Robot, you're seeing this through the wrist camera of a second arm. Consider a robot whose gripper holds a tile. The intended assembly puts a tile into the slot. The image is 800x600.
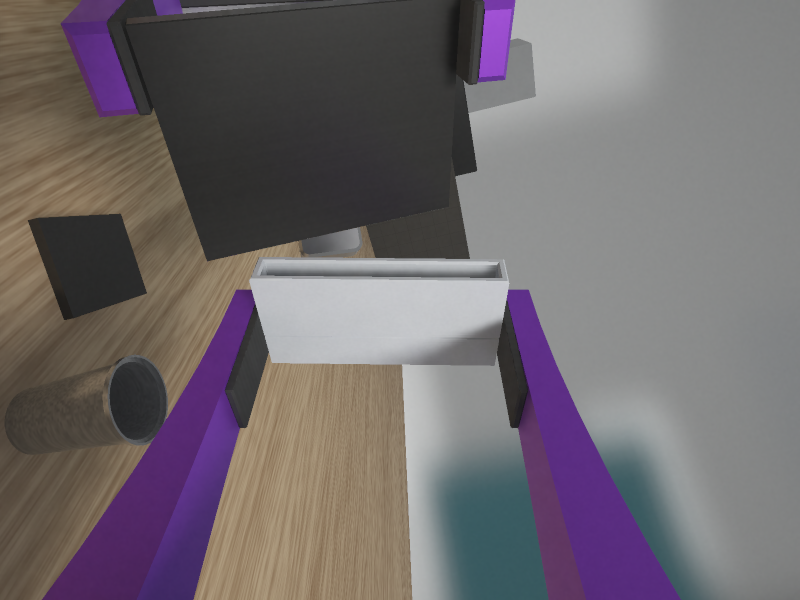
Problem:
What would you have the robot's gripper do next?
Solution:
Turn the tile 23° clockwise, as seen from its rear end. Move the tile 10 mm right and 4 mm closer to the camera. Then push it straight in.

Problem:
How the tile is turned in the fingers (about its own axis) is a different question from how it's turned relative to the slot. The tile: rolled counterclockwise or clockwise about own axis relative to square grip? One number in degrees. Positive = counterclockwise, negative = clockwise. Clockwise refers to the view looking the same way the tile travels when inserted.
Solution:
+7
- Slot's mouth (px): x=379, y=268
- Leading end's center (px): x=333, y=227
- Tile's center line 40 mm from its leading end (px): x=311, y=48
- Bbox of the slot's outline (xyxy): [259, 260, 499, 276]
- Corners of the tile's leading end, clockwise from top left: x=205, y=250, x=440, y=198, x=448, y=207, x=207, y=262
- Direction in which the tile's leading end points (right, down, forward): [0.01, 0.75, 0.66]
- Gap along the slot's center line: 11 mm
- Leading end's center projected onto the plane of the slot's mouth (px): x=338, y=262
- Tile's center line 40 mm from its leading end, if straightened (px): x=312, y=48
